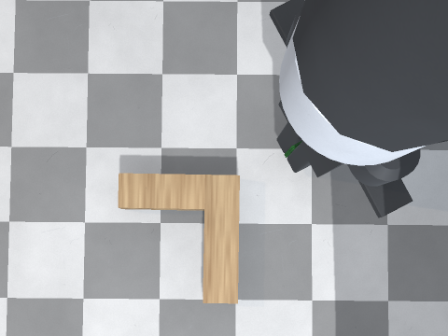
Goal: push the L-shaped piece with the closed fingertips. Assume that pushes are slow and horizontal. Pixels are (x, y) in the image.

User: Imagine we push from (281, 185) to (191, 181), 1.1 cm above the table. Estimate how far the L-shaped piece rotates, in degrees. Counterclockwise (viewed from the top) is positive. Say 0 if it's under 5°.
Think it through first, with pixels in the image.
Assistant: In the image, it goes mostly left.
The center of mass is at (197, 219).
The push's line passes above the center of mass.
Pushing left, above the center of mass, turns it counterclockwise.
Answer: 38
